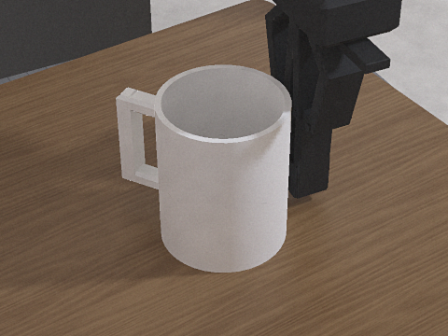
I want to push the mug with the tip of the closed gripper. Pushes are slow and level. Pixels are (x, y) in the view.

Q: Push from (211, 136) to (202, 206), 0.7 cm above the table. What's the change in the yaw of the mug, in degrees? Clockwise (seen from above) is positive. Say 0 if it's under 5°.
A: -8
